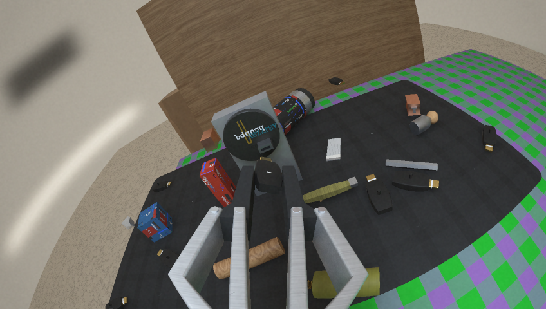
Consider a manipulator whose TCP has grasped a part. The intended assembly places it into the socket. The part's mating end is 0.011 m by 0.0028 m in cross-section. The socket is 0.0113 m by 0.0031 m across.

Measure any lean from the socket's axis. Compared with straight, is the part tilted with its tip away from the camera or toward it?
It's tilted with its tip away from the camera.

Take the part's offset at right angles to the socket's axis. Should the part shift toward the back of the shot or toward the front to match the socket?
Toward the back

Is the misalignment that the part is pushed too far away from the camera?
No

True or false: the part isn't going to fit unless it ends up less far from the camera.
False

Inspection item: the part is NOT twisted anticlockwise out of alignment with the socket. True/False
True

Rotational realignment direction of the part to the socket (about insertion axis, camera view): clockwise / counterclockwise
counterclockwise
